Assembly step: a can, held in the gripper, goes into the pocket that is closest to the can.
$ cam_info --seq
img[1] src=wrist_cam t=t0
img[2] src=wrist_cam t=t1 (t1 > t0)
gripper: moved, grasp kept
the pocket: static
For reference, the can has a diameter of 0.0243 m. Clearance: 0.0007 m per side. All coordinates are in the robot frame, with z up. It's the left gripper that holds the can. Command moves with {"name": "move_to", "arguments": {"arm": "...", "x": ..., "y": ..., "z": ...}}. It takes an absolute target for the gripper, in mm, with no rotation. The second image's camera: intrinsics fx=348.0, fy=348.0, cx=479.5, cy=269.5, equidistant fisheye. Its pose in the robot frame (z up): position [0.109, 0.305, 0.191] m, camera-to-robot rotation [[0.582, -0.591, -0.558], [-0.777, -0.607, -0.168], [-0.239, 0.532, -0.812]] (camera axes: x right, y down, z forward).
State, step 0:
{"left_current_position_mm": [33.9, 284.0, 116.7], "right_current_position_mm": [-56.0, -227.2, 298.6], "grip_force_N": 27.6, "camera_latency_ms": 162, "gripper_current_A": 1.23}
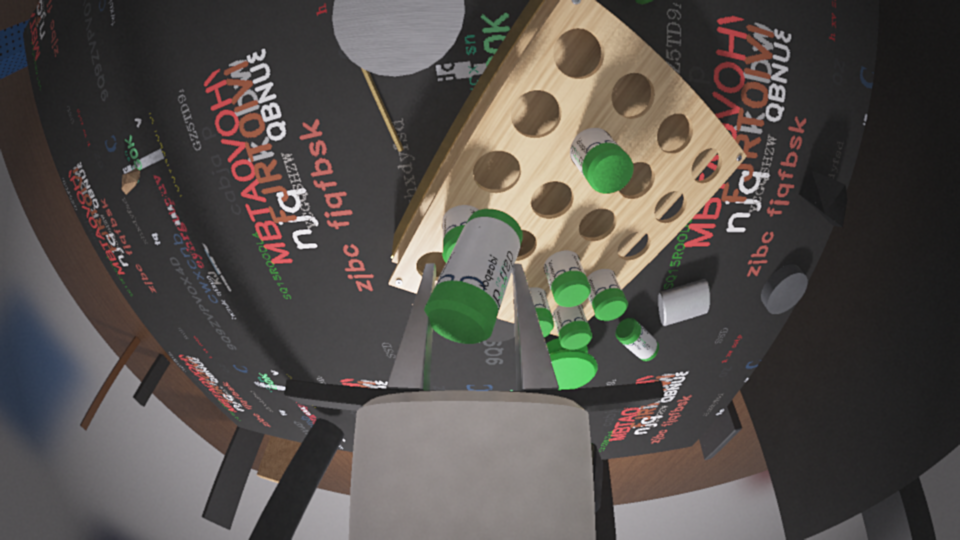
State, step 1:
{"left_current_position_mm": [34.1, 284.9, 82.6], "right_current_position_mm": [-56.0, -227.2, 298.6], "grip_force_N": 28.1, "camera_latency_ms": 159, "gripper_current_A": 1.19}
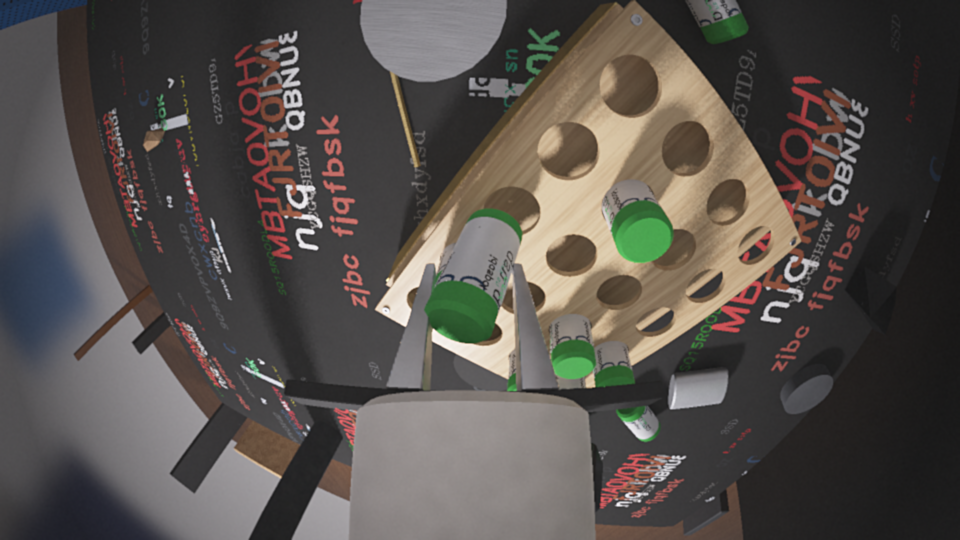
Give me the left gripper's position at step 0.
[33.9, 284.0, 116.7]
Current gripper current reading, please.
1.19 A
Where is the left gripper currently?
[34.1, 284.9, 82.6]
